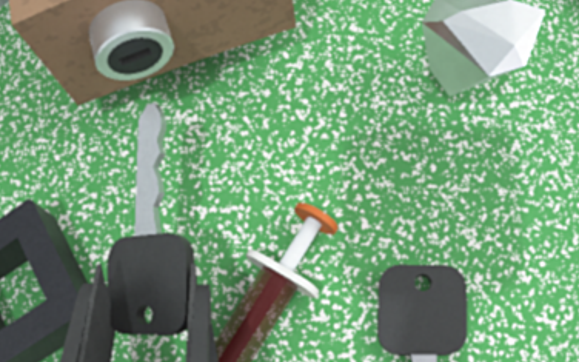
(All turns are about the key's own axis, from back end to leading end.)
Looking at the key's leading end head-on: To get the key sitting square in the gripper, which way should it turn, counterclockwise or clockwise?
counterclockwise

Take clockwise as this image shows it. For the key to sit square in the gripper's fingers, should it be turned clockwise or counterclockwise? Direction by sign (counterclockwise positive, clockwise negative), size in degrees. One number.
-30

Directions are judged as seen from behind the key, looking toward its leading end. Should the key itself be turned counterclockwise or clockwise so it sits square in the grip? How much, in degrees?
30 degrees clockwise
